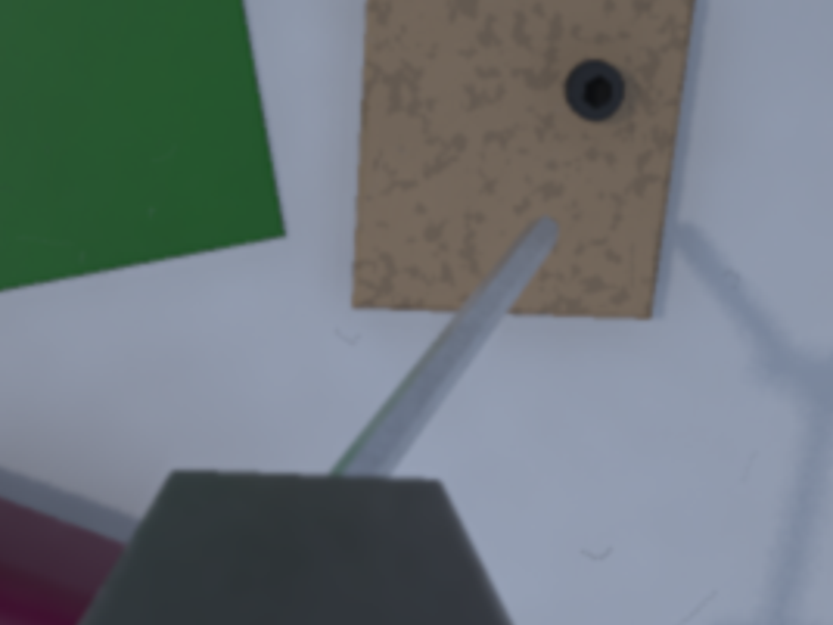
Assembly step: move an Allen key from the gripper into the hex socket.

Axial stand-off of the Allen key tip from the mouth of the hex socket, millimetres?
Unclear when looking along the axis: roughly 20 to 40 mm. A look from the side would settle it.
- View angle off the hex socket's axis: 10°
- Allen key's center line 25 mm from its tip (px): [487, 305]
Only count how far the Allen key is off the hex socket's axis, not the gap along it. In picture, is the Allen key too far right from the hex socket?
No
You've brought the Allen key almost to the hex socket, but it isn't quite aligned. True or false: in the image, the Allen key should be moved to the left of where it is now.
False
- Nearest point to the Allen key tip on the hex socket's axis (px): [649, 124]
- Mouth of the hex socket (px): [597, 92]
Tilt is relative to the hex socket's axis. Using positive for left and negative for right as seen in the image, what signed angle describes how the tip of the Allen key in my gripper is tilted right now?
-17°
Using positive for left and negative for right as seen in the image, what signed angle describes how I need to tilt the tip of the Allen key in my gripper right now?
17°
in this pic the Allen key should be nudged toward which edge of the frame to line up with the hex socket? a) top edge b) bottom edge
a
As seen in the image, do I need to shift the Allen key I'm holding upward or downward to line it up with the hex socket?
upward
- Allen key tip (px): [543, 231]
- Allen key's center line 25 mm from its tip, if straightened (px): [581, 285]
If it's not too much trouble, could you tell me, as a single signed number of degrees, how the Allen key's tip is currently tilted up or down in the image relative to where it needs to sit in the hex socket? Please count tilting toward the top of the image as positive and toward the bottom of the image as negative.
+4°
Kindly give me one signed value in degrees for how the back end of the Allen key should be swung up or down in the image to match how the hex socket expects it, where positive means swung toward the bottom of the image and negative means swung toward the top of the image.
-4°
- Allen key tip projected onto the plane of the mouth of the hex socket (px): [509, 184]
